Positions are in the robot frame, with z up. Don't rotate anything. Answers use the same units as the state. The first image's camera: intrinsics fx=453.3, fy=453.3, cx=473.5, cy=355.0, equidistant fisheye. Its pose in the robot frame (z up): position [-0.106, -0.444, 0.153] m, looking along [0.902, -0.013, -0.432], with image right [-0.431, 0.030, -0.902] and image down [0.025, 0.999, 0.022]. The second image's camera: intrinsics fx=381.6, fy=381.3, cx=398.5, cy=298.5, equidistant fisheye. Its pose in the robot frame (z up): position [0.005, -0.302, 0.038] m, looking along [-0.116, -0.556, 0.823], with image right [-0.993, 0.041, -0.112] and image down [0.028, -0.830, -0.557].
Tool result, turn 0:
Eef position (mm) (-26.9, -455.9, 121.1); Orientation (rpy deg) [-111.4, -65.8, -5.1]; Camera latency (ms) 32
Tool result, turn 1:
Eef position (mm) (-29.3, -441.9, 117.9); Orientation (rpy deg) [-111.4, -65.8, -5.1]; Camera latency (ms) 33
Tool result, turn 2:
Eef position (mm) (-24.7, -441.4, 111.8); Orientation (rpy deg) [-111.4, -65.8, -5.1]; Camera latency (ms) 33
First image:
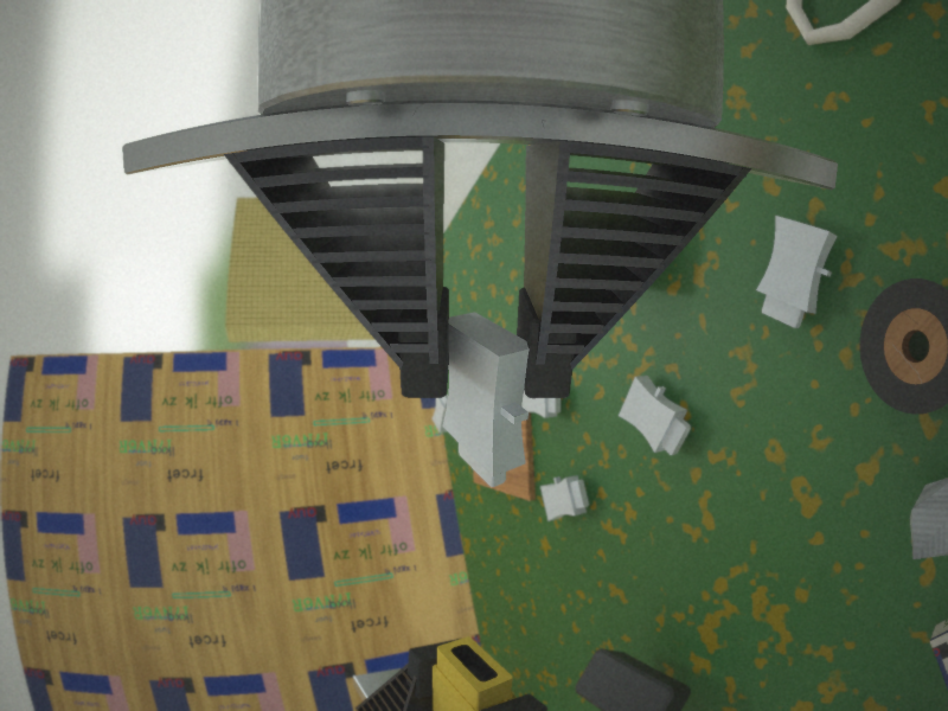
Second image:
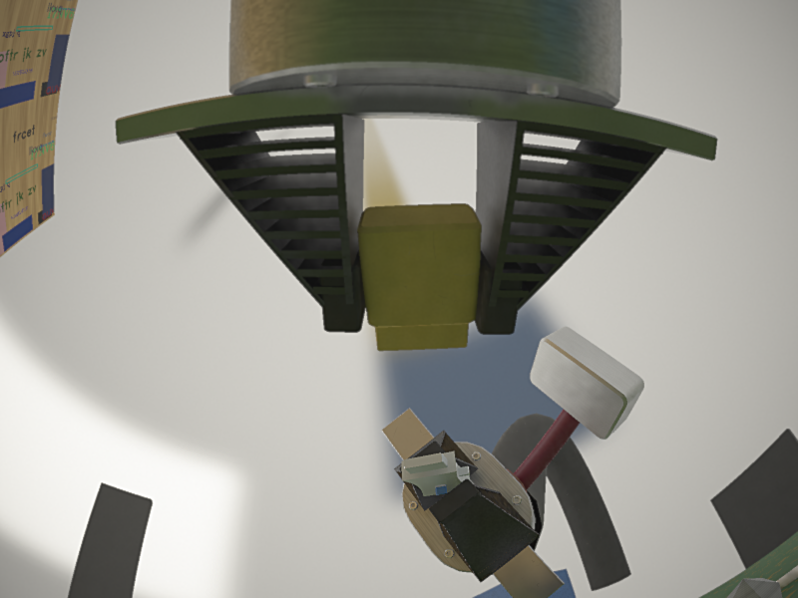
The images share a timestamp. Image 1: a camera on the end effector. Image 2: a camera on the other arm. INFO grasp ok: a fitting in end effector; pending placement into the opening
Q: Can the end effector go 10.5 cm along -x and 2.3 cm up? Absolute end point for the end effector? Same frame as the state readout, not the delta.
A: (-129.7, -441.4, 134.8)
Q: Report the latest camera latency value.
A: 33 ms
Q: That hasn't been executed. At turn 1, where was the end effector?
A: (-29.3, -441.9, 117.9)
